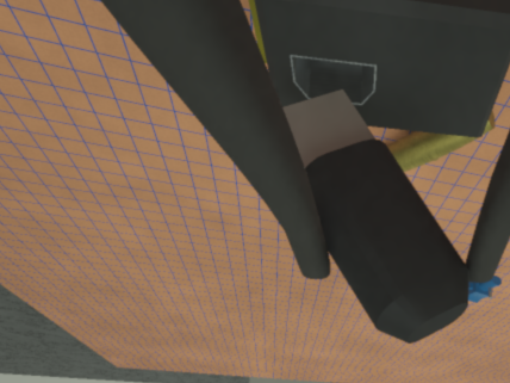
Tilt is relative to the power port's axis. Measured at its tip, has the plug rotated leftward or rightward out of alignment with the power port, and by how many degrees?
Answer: Leftward, 31.2°
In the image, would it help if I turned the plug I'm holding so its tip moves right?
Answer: Yes
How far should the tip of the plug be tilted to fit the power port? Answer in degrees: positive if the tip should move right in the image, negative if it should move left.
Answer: +31.2°
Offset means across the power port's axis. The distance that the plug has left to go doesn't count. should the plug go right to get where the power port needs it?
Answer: yes
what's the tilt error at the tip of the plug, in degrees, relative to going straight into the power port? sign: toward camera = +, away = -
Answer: -8.7°
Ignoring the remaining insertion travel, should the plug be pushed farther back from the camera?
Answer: Yes.
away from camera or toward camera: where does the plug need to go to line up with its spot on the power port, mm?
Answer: away from camera, 1 mm
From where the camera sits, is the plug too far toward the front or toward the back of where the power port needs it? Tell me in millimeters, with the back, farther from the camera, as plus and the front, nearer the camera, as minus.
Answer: -1 mm
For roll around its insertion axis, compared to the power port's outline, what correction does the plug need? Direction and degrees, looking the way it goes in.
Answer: Counterclockwise 6.1°
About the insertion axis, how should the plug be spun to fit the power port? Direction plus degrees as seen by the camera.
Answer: CCW 6.1°
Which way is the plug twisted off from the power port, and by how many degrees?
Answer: Clockwise, 6.1°
